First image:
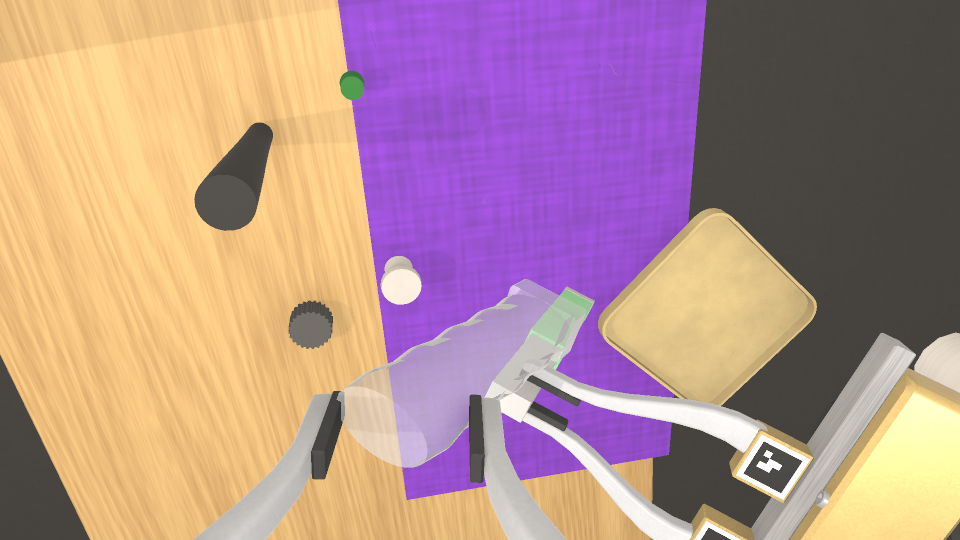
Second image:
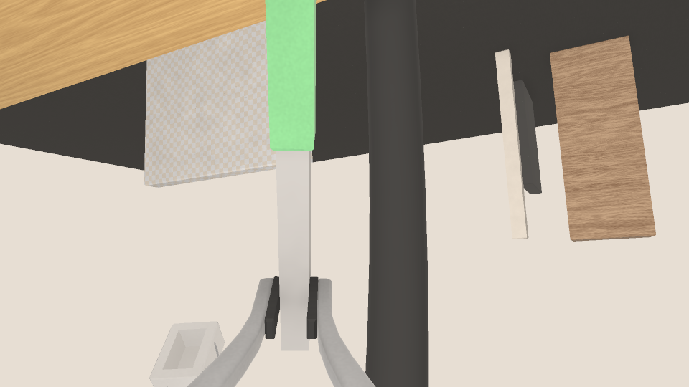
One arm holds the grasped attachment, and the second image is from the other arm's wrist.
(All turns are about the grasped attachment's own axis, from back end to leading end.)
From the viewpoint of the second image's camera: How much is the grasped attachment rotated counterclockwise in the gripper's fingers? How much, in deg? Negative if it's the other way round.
17
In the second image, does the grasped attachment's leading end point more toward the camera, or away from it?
toward
